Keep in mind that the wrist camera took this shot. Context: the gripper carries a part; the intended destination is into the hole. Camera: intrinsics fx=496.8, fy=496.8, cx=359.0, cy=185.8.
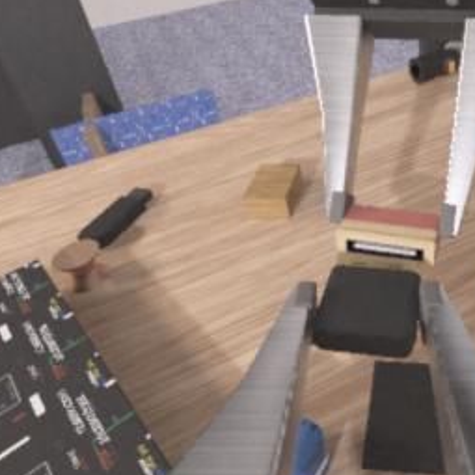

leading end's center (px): (378, 264)
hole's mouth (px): (384, 250)
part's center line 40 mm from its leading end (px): (363, 335)
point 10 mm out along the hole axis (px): (378, 263)
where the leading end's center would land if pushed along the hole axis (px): (384, 250)
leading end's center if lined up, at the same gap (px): (378, 264)
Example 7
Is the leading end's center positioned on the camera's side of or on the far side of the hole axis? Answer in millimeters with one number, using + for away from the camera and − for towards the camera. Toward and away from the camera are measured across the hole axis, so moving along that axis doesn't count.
0
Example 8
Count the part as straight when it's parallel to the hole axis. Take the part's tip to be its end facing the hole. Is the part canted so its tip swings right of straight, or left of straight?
Left
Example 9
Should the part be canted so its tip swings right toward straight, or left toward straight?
Right
